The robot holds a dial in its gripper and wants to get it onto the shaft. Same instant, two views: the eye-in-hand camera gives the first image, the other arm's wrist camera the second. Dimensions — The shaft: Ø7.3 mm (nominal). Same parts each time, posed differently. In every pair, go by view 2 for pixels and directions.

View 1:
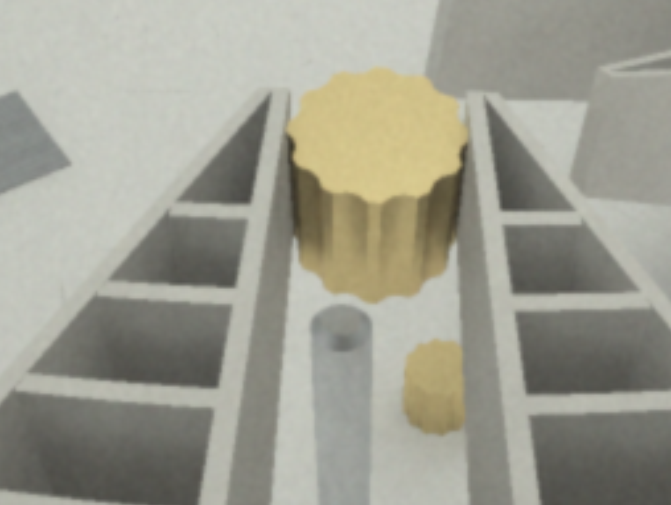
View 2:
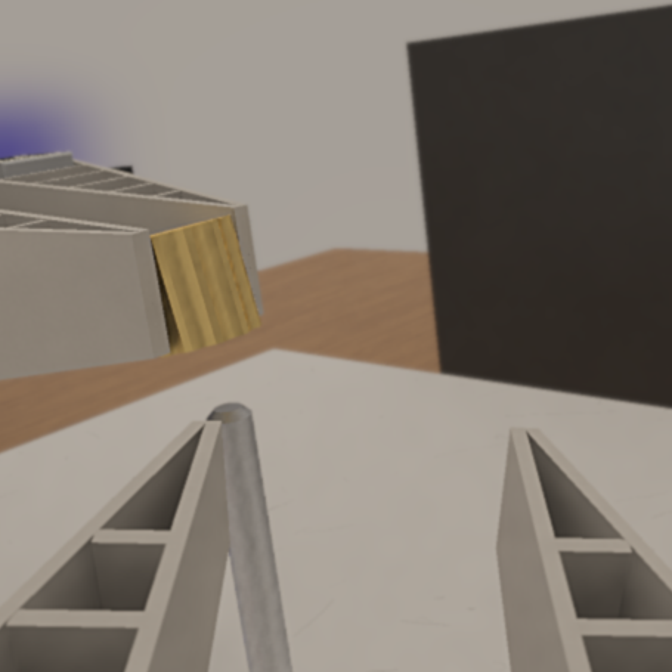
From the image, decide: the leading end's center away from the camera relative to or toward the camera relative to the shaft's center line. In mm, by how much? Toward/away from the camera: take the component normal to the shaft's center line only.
toward, 4 mm
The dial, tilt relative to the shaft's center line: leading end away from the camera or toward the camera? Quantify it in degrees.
toward, 6.3°
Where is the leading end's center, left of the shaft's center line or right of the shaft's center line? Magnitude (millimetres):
left, 2 mm
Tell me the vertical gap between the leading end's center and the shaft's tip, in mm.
12 mm

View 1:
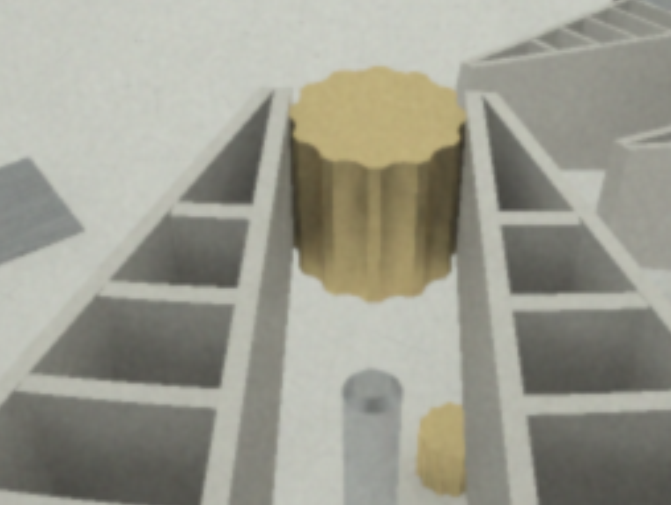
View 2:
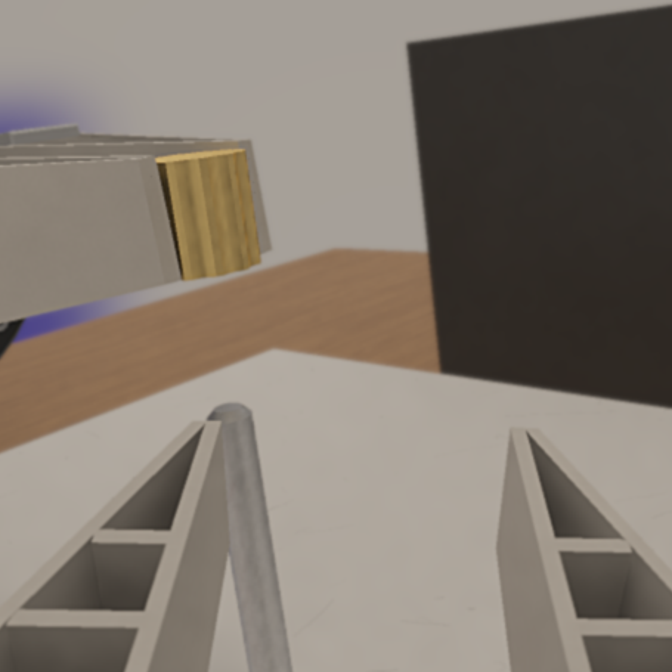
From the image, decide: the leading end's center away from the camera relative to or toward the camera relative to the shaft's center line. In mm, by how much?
0 mm
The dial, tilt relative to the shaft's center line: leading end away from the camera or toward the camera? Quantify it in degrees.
toward, 0.3°
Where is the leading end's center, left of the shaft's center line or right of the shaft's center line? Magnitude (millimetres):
0 mm
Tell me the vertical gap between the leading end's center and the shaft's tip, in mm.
22 mm

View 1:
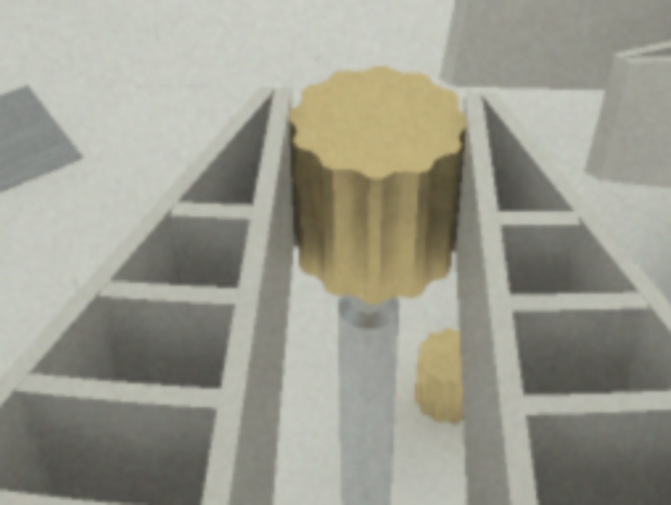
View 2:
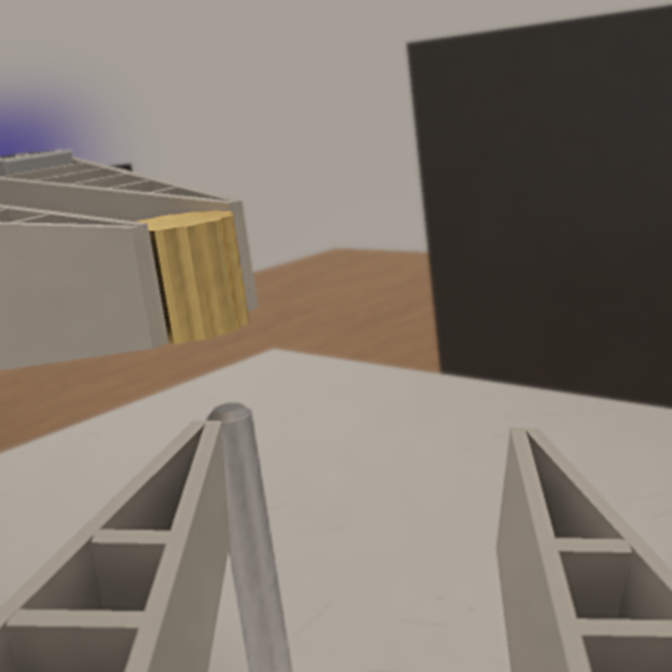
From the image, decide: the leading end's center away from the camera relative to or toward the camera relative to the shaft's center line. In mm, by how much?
away, 2 mm
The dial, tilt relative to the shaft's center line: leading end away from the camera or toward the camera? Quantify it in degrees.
0.0°
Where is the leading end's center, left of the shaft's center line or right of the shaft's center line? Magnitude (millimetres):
left, 3 mm
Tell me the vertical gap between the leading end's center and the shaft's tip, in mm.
13 mm

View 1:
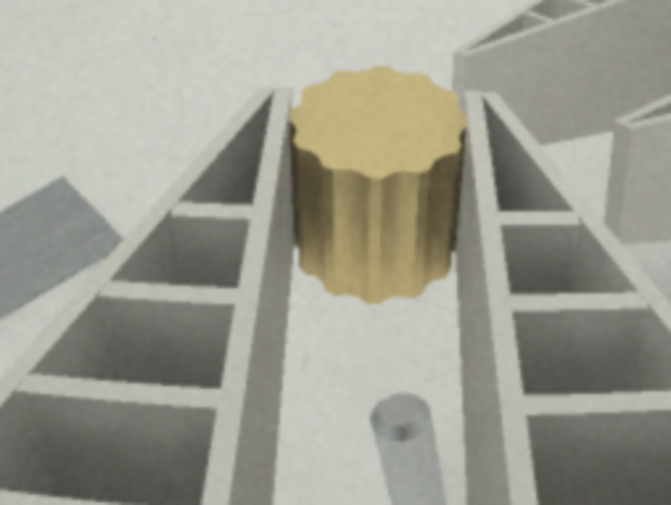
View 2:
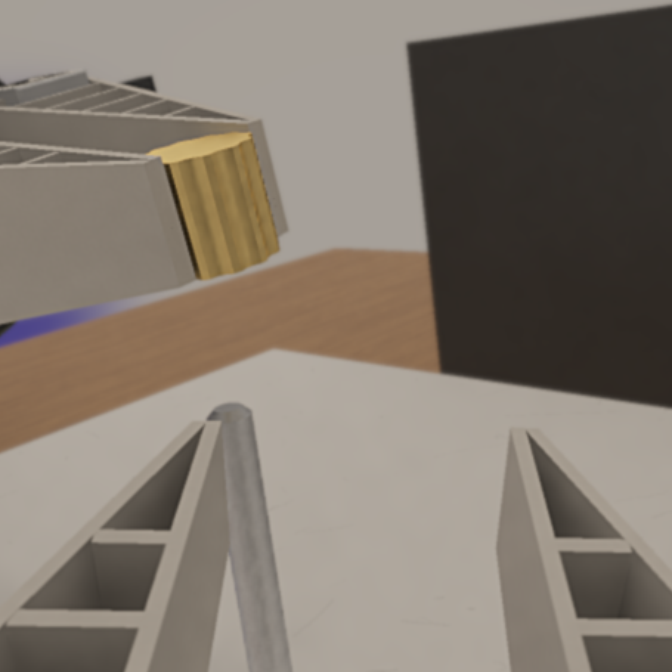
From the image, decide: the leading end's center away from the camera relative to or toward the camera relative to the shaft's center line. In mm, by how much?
toward, 4 mm
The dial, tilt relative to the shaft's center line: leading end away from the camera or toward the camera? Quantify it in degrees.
away, 5.8°
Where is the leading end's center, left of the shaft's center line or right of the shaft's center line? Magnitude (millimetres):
right, 3 mm
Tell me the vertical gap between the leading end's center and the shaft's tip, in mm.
24 mm

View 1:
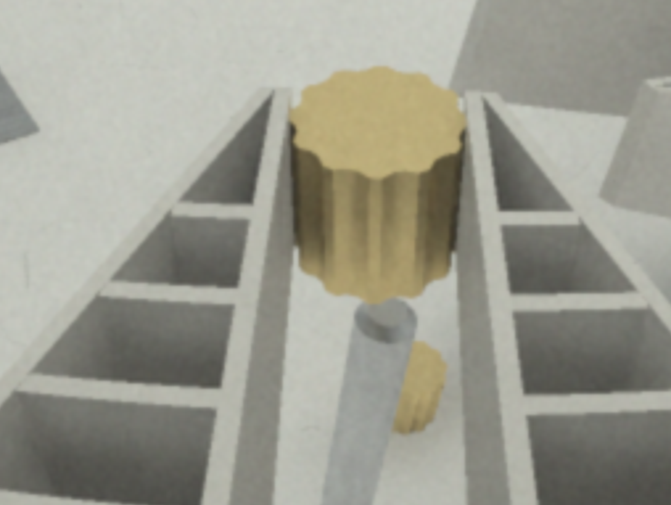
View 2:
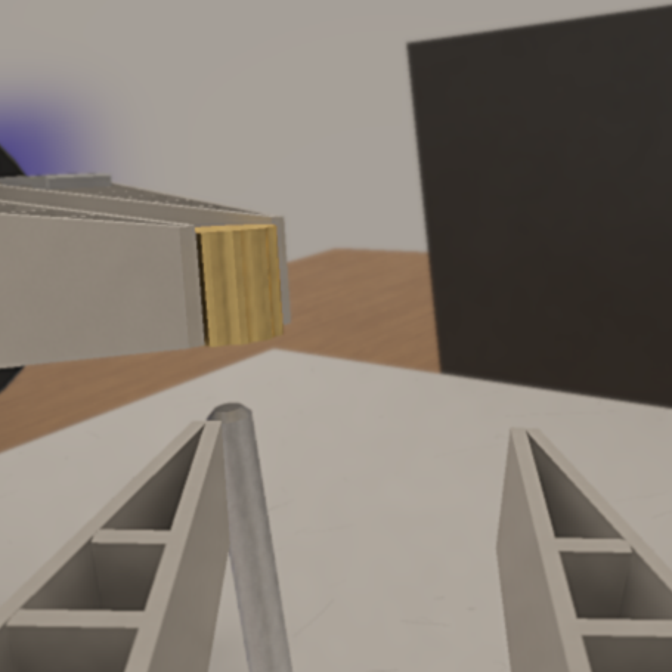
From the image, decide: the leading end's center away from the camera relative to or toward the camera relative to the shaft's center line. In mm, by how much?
away, 2 mm
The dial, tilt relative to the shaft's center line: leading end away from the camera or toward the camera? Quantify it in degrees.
toward, 4.6°
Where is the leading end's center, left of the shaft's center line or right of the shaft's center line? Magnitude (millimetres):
right, 2 mm
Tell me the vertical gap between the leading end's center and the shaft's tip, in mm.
11 mm

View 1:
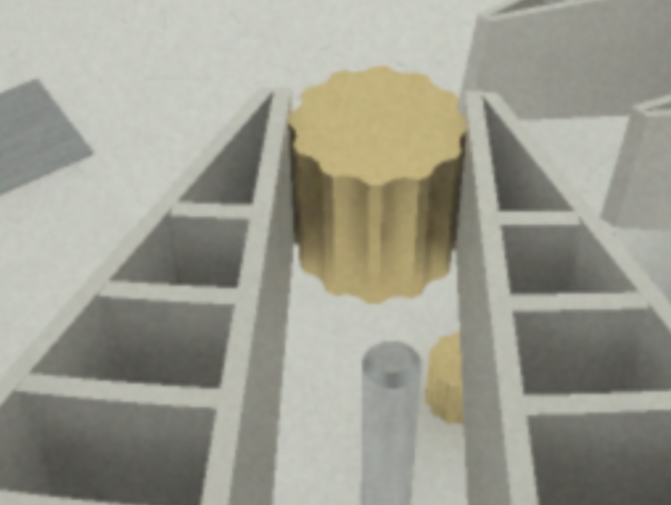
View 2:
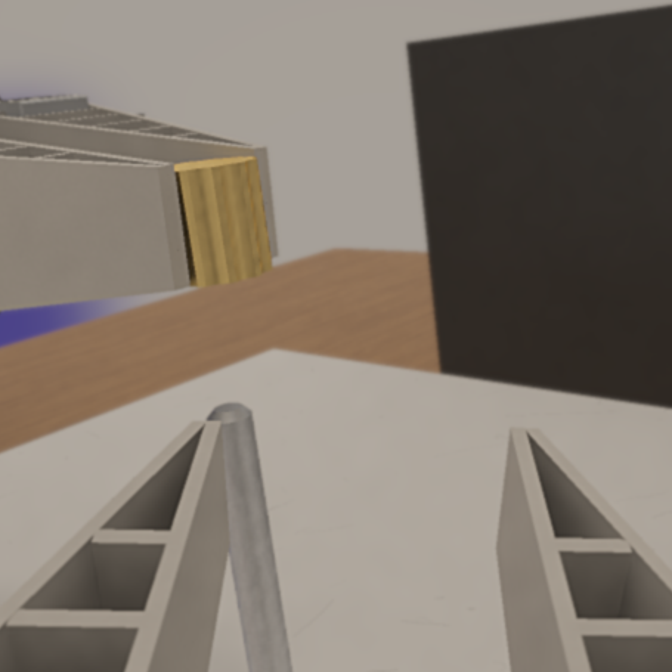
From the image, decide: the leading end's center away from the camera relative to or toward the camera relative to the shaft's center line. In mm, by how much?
away, 2 mm
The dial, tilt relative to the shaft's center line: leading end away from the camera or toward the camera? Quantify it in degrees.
0.0°
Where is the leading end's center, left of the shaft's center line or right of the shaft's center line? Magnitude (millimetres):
right, 2 mm
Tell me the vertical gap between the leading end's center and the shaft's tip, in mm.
21 mm
